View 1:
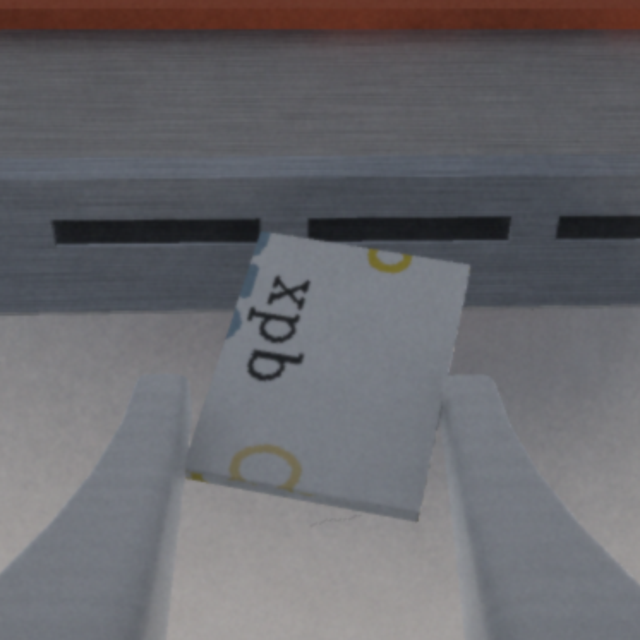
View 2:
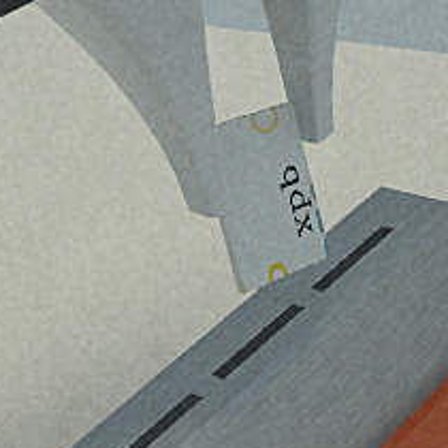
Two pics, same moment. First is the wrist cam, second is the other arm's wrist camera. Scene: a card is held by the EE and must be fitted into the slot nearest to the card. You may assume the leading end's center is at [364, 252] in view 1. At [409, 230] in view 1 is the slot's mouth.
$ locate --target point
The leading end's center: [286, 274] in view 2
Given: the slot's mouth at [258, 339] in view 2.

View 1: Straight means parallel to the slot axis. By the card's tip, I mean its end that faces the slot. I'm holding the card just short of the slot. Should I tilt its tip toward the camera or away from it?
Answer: Away from the camera.
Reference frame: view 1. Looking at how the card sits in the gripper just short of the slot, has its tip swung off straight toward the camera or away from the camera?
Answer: Its tip has swung 15.2° toward the camera.
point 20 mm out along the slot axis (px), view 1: [425, 324]
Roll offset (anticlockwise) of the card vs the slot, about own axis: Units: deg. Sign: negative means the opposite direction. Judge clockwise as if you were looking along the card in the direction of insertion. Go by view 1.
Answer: 0.0
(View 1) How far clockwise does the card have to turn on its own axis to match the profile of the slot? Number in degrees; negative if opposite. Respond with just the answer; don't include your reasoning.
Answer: 0.0
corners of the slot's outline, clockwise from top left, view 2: [211, 373], [291, 303], [304, 307], [223, 378]
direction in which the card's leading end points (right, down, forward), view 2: [0.26, 0.96, 0.14]
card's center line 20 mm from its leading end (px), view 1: [326, 397]
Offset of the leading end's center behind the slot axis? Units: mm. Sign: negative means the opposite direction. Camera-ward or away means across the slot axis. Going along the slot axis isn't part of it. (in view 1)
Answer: -6.3
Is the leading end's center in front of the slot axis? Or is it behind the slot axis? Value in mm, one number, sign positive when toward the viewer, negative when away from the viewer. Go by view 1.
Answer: +6.3
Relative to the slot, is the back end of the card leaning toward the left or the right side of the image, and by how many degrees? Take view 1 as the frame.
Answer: Toward the left side, 17.0 degrees
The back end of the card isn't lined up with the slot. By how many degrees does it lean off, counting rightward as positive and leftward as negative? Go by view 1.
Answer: -17.0°
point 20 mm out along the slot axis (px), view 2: [236, 258]
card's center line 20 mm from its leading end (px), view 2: [260, 175]
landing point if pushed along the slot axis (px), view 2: [299, 328]
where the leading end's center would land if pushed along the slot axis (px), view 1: [358, 193]
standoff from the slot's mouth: 13.4 mm
